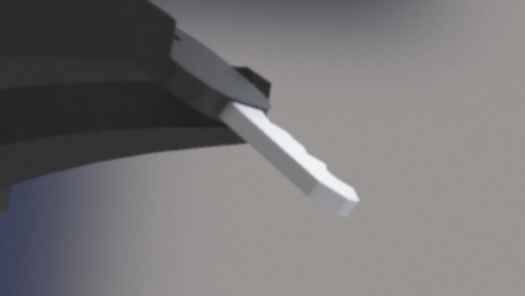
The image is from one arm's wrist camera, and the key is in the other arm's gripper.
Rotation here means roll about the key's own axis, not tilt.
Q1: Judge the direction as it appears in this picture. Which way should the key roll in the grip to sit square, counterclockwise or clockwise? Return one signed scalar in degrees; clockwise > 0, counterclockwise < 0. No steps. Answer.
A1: +7
